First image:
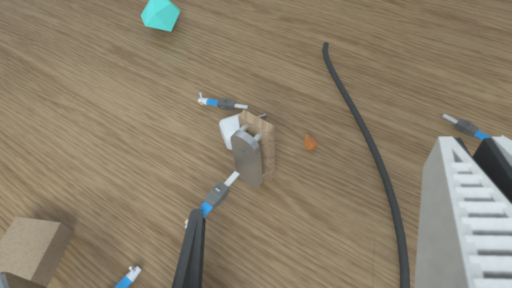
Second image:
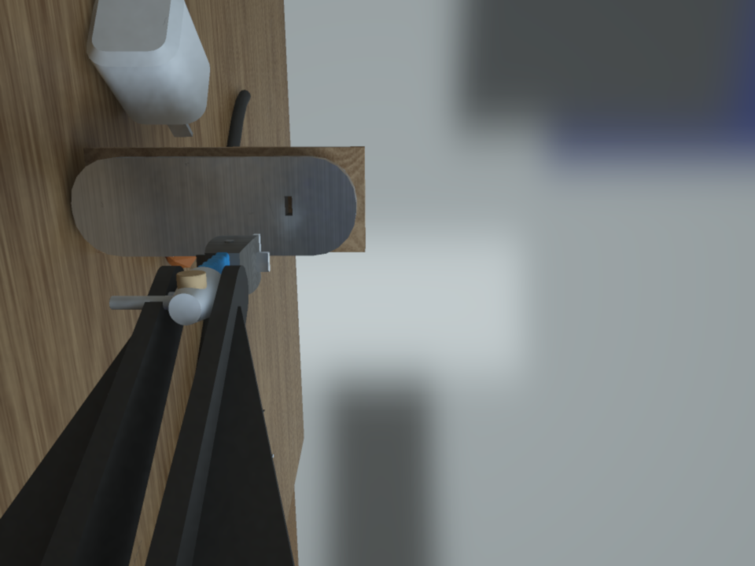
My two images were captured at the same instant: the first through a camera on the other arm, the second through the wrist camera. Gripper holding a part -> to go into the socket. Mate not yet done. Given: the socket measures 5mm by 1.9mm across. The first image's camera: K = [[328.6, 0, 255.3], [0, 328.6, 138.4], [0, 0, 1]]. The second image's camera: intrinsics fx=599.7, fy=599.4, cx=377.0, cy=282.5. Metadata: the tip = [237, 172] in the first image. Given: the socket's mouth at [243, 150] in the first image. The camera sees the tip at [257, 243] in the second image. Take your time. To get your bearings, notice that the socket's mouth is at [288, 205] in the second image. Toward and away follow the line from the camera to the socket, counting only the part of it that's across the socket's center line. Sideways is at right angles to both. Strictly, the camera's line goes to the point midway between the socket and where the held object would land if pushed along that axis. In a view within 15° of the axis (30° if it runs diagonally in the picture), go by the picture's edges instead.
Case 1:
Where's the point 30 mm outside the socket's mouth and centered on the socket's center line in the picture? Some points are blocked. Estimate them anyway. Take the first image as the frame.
[218, 178]
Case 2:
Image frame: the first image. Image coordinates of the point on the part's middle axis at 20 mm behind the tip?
[220, 191]
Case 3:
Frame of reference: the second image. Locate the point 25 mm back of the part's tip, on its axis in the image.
[233, 265]
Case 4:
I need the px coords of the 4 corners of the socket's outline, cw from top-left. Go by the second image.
[284, 196], [291, 196], [292, 215], [285, 215]
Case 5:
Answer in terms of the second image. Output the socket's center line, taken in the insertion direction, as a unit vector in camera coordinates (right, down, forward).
[-0.01, -0.25, 0.97]
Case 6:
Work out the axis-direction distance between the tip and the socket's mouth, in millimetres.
16.3 mm
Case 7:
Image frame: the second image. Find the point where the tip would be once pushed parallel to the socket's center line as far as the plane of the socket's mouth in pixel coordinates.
[269, 231]
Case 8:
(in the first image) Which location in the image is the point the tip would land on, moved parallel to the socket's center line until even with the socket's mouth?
[249, 158]
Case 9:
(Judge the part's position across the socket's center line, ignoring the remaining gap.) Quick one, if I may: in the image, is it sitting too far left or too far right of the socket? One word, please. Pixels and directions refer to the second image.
left
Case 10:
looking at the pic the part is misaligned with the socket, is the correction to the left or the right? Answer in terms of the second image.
to the right
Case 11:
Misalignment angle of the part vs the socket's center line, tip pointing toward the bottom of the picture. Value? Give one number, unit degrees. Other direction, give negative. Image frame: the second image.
1
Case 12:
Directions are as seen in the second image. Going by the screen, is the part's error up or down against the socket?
The error is down on the screen.
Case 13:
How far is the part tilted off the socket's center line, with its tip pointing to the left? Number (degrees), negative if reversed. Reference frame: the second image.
0
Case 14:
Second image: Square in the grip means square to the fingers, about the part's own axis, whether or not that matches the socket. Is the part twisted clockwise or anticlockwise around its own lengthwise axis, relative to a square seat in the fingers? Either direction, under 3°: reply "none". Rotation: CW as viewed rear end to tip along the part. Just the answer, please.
none
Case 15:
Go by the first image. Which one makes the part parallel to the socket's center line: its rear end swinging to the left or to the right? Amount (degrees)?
right, 1°
